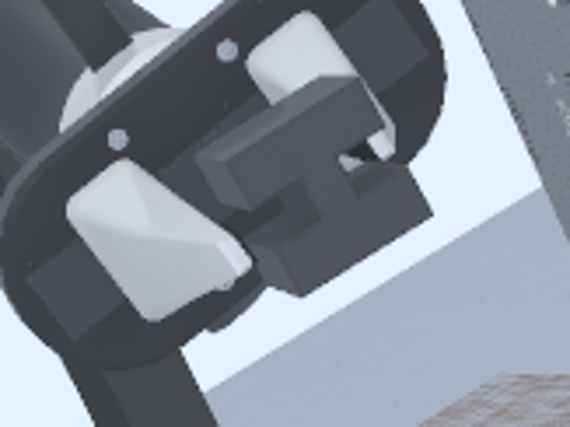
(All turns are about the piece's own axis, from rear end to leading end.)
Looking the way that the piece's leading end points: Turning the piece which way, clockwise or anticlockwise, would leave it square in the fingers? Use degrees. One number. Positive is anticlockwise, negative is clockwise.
-7

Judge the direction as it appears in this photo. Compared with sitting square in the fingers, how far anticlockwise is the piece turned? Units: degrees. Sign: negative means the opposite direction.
-7
